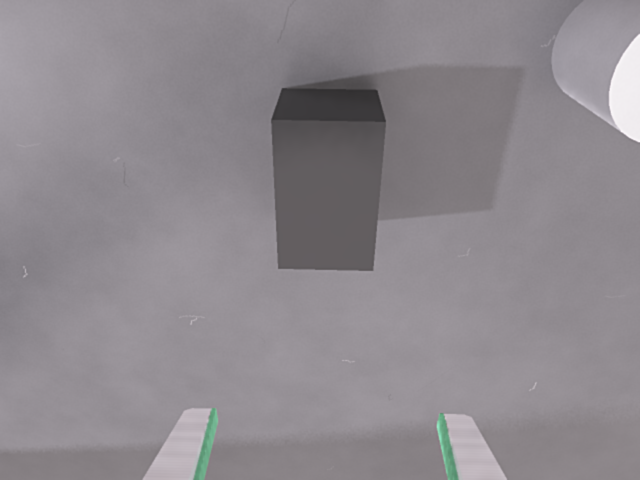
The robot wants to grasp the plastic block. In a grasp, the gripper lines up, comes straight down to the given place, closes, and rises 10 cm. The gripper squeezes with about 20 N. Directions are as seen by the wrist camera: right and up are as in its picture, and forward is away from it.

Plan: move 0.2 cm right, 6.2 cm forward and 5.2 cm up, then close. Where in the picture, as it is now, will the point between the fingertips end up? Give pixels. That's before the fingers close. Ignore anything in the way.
(330, 206)

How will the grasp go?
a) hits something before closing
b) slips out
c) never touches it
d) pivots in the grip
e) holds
c
